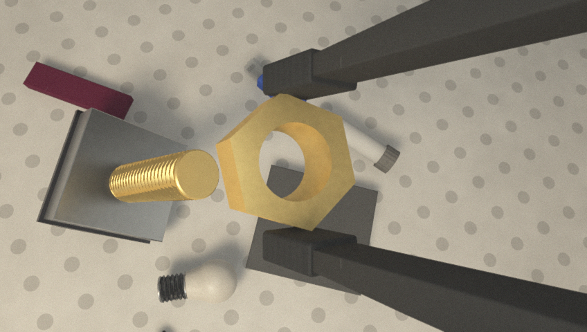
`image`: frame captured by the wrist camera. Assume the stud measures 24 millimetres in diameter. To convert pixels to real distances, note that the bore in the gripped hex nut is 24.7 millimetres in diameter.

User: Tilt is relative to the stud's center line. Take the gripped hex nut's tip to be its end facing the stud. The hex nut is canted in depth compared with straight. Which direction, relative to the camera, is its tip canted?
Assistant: Away from the camera
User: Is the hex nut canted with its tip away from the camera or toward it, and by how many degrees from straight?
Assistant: Tip away from the camera, 22°
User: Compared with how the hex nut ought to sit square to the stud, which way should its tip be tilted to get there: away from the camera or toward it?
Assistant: Toward it
